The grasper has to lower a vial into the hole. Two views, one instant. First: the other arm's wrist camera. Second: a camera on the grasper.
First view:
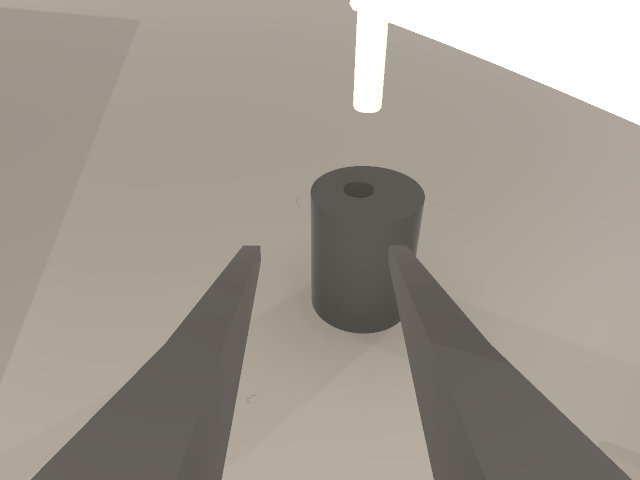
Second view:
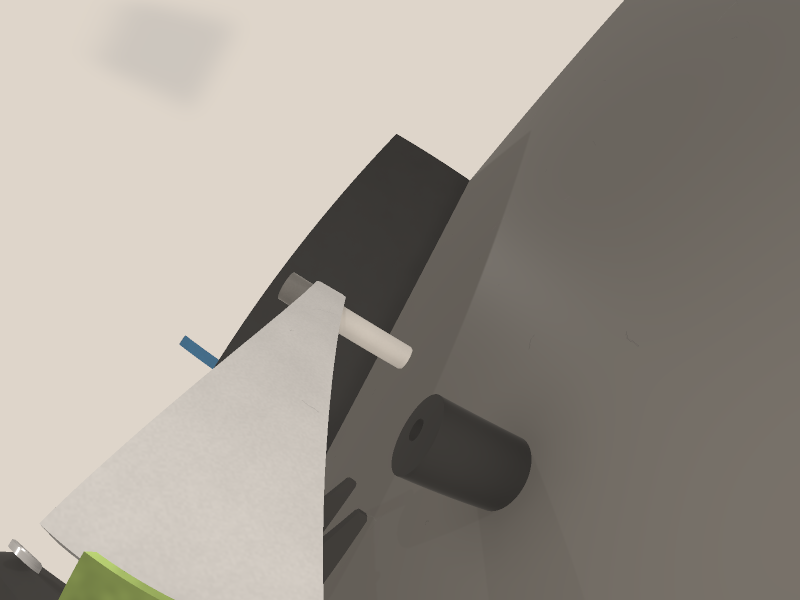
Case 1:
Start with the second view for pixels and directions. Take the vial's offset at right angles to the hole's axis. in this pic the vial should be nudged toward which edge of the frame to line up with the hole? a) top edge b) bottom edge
b

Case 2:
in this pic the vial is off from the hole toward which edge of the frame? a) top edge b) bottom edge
a
